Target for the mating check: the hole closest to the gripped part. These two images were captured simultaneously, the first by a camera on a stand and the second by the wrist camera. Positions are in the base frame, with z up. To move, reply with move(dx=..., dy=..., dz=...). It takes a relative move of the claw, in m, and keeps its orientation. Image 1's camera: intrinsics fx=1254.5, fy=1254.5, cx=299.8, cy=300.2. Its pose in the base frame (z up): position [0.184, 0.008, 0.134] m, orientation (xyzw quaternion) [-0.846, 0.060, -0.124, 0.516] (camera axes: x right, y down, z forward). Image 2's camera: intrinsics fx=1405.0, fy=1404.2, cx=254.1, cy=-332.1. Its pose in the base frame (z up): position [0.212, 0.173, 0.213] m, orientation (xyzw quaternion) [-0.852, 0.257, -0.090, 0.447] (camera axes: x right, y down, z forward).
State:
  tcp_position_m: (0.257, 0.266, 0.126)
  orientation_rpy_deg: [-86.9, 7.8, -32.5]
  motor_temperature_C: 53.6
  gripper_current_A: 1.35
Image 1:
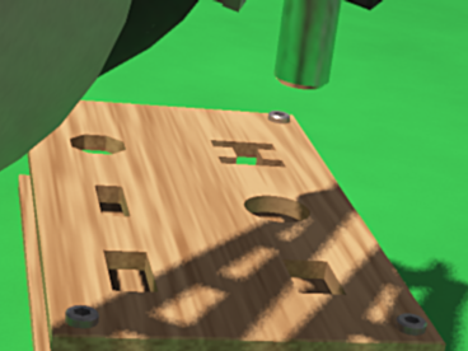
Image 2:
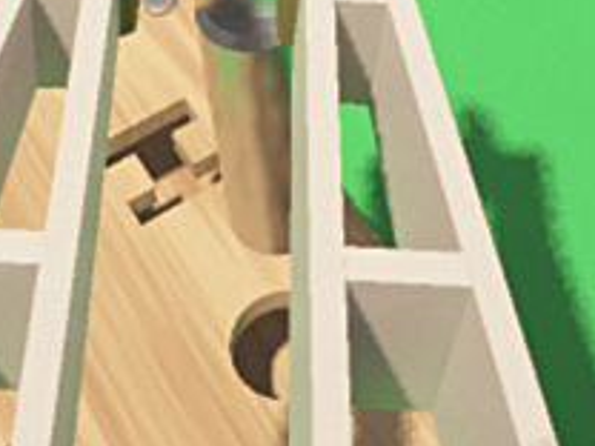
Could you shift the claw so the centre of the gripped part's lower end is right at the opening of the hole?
move(dx=-0.001, dy=0.001, dz=-0.030)
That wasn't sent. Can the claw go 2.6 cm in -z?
move(dx=0.000, dy=0.000, dz=-0.026)
